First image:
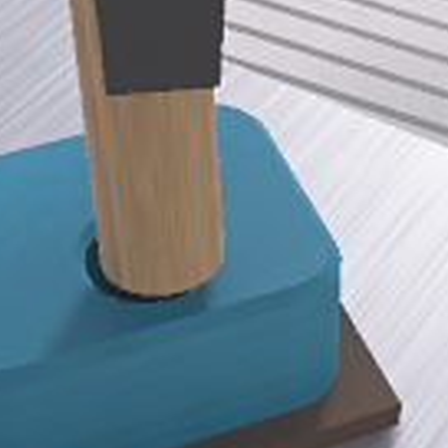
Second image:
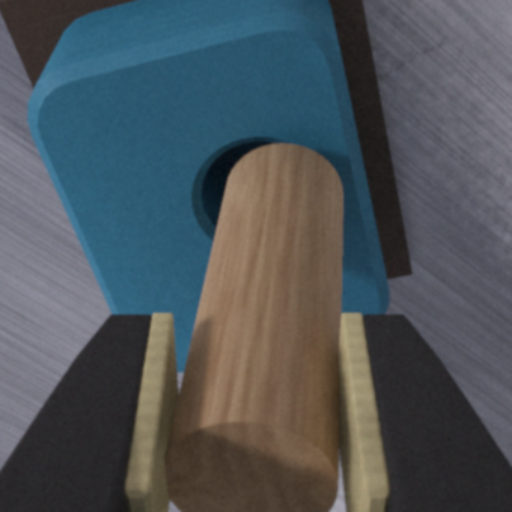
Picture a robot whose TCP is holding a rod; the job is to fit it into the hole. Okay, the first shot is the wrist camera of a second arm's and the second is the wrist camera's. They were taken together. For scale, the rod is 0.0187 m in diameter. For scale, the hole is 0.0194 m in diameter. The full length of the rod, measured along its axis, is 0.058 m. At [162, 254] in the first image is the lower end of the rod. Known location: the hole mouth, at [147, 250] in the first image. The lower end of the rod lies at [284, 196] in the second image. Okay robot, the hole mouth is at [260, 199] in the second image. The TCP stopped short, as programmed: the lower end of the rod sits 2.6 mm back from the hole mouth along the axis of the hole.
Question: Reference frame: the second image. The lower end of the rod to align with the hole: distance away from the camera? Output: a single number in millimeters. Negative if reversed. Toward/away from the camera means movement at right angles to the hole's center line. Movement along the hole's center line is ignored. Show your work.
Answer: The second image: tip at [284, 196], hole at [260, 199]
The first image: tip at [162, 254], hole at [147, 250]
Let g be the gap along the axis, d the offset away from the second image's camera, and s the offset to the right in the second image
s ≈ 3.8 mm
In the second image it looks -0.5 mm out along the axis: 0.5 g + 0.87 d - 0.02 s = -0.5
In the first image it looks -0.7 mm out along the axis: 0.71 g - 0.04 d - 0.7 s = -0.7
Solving: g = 2.6 mm, d = -2.0 mm
=> +2.0

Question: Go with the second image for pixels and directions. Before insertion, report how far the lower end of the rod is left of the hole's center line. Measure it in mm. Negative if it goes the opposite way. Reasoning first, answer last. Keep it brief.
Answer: Tip at [284, 196], hole at [260, 199]
Gap along the axis ≈ 2.6 mm
Pushed straight in, it lands at [283, 188]
Its miss has a component of 23.7 px right
Scale that way ≈ 6.18 px/mm
Offset = 23.7 / 6.18 = 3.8 mm
=> -3.8

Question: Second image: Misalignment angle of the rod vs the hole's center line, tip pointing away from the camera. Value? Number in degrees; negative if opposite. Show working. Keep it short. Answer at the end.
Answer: Tip at [284, 196]
50 mm back along its center line: [256, 426]
If it were straight, that would be at [295, 418]
The difference has a component of 7.8 px away from the camera
At about 6.41 px/mm, that's 7.8 / 6.41 = 1.2 mm
Its back end leans asin(1.2 / 50) = 1° that way, so its tip points towards the camera
=> -1

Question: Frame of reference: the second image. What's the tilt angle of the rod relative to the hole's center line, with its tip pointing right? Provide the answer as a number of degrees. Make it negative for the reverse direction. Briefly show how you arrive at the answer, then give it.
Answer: Tip at [284, 196]
50 mm back along its center line: [256, 426]
If it were straight, that would be at [295, 418]
The difference has a component of 39.6 px left
At about 8.91 px/mm, that's 39.6 / 8.91 = 4.4 mm
Its back end leans asin(4.4 / 50) = 5° that way, so its tip points right
=> +5

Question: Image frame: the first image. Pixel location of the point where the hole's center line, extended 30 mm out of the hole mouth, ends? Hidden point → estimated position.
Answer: [138, 99]

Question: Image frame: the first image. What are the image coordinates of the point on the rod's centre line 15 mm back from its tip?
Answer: [155, 175]

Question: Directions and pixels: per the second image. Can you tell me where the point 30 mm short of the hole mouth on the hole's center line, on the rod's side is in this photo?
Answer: [261, 311]

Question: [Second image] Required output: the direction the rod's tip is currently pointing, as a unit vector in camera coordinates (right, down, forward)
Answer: [0.09, -0.61, 0.79]

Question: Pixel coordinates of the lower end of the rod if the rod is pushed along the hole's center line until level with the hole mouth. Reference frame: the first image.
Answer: [163, 266]
